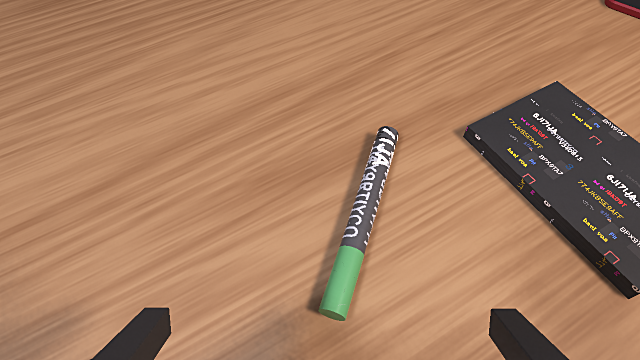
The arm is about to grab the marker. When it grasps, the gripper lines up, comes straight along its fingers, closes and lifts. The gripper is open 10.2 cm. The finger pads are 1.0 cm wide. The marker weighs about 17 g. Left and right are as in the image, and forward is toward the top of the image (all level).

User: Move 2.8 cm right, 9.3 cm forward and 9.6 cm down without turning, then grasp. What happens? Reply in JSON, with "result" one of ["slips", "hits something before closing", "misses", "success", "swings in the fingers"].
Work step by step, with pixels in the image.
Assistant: Open fingertips: (291, 212) and (449, 211)
Their height above the table: 1.1 cm
Way in: clear.
The fingers overlap it by 1.1 cm from their tips.
Width at the pads: 1.6 cm
Once gripped, the pads press on it about 20° from head-on.
Weight: about 17 g
Center of mass: (363, 212)
The pads can hold that.
Answer: {"result": "success"}

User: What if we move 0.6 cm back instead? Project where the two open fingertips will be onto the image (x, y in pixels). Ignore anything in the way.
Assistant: (166, 341) and (494, 343)

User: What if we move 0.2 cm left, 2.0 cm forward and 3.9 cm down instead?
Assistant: (204, 296) and (442, 296)

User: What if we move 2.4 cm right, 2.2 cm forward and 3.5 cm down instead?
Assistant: (263, 289) and (507, 290)

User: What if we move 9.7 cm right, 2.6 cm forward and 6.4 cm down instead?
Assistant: (422, 299) and (634, 300)

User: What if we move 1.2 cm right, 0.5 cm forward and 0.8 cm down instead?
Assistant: (216, 313) and (514, 314)

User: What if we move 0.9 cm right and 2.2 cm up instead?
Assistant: (176, 299) and (550, 301)
